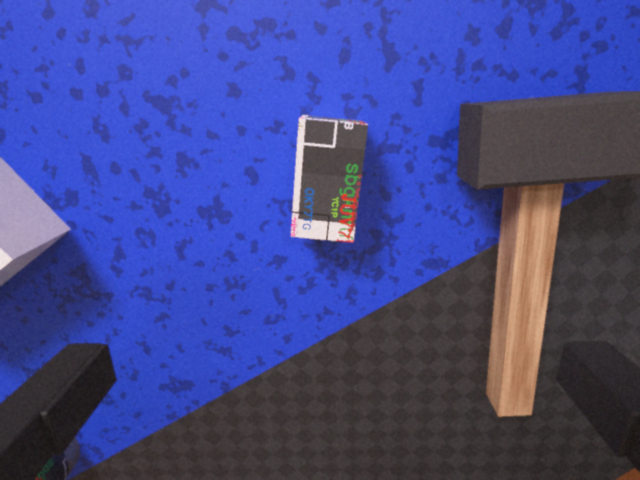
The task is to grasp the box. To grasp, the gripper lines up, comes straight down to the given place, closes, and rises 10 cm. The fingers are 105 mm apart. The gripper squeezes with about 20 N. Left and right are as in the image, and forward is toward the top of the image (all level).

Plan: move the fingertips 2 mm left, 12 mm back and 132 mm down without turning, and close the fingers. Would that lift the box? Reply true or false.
true
